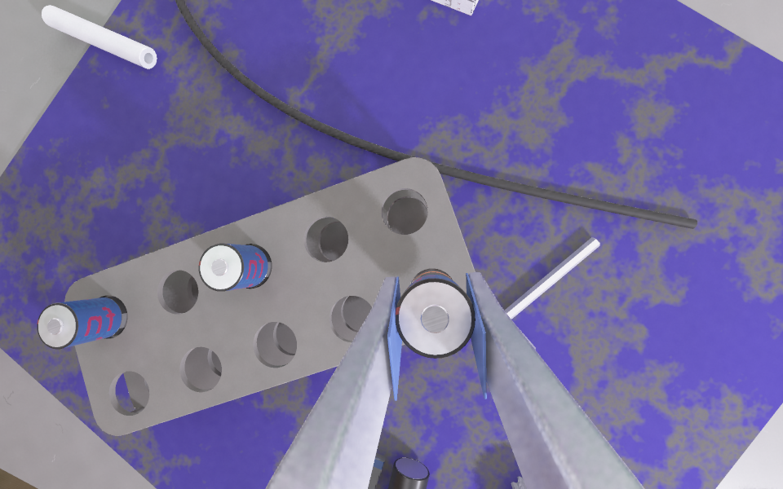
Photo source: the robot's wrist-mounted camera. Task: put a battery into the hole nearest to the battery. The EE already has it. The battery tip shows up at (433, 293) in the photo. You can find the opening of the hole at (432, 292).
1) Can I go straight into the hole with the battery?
Yes. It's lined up and straight, so push it straight in.
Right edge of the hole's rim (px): (456, 292)
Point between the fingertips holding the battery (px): (433, 300)
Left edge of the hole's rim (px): (408, 292)
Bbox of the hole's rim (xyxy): [408, 268, 456, 316]
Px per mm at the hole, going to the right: 2.1
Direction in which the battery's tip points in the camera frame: [0.11, 0.04, 0.99]
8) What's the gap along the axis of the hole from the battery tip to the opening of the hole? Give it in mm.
Can't tell exactly from nearly end-on: roughly 6 to 25 mm. A look from the side would help.
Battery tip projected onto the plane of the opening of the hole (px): (433, 291)
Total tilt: 0°
